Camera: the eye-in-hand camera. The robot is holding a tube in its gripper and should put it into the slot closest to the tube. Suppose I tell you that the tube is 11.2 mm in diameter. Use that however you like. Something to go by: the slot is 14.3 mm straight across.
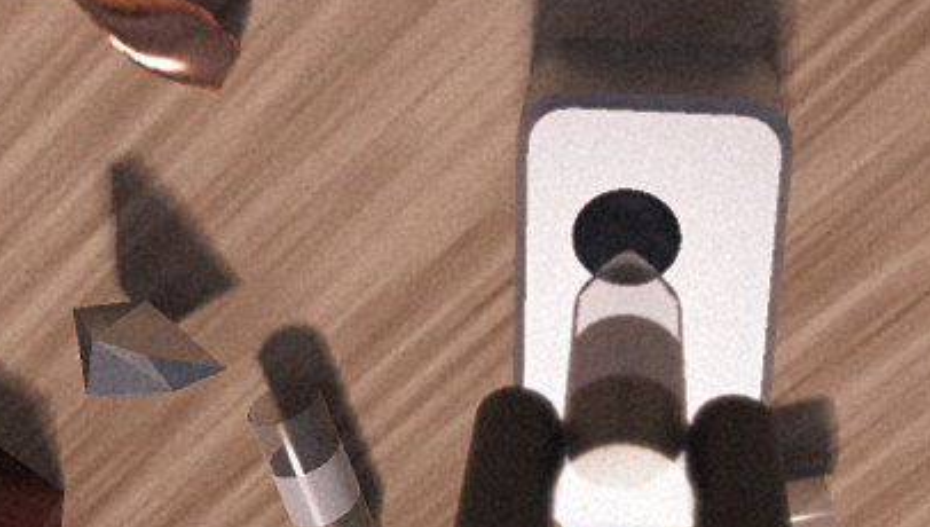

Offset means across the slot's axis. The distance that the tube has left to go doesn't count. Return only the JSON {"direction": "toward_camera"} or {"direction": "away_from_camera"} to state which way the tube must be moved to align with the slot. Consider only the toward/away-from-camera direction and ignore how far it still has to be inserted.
{"direction": "away_from_camera"}
